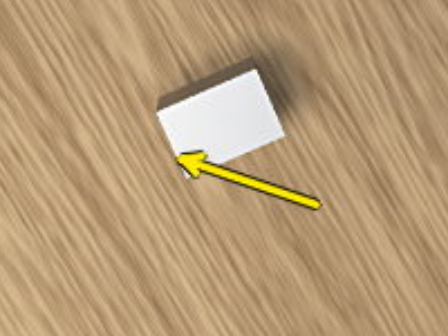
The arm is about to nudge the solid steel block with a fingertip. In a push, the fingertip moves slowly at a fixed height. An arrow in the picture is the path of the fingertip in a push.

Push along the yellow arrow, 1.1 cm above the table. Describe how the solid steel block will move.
It slides, and turns clockwise by about 30° (seen from above).
